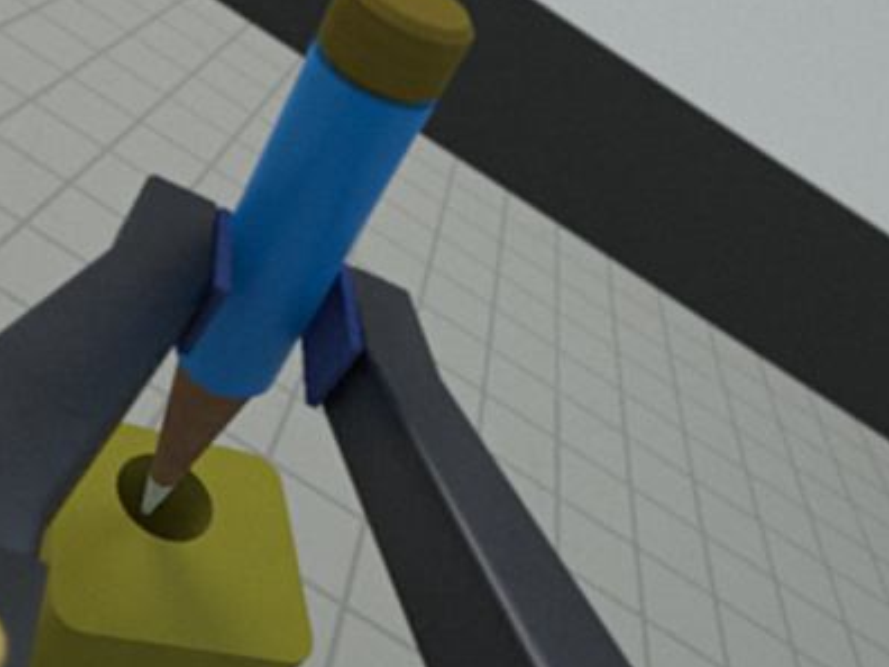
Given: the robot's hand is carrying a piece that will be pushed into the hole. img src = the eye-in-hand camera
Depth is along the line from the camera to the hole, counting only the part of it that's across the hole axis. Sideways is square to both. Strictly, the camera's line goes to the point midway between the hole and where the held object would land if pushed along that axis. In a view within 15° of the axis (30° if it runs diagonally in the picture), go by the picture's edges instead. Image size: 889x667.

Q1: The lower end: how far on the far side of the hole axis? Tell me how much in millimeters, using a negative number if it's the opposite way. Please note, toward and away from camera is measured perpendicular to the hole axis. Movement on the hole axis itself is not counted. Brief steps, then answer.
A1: Lower end at (146, 510), hole at (165, 496)
Gap along the axis ≈ 0.2 mm
Pushed straight in, it lands at (145, 510)
Its miss has a component of 23.4 px to the near side
Scale that way ≈ 4.88 px/mm
Offset = 23.4 / 4.88 = 4.8 mm
Answer: -4.8
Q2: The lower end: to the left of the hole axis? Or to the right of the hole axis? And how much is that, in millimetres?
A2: 1.2 mm left
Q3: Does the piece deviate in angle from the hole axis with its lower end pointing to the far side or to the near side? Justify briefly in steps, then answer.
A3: If it were straight, the piece would be seen about 44° from end-on
It's seen about 40° from end-on
Its back end leans 44 - 40 = 4° to the near side, so its lower end points to the far side
Answer: Far side
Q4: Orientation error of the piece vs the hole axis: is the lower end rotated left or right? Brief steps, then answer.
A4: Lower end at (146, 510)
50 mm back along its center line: (276, 261)
If it were straight, that would be at (318, 266)
The difference has a component of 37.4 px left
At about 8.39 px/mm, that's 37.4 / 8.39 = 4.5 mm
Its back end leans asin(4.5 / 50) = 5° that way, so its lower end points right
Answer: Right
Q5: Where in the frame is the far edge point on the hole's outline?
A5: (186, 466)
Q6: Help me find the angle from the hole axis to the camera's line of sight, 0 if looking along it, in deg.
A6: 46
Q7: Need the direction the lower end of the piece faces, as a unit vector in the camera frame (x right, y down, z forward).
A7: [-0.37, 0.72, 0.59]
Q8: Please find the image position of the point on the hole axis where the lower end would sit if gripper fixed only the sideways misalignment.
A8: (166, 495)
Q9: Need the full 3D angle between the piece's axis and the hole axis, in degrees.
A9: 7
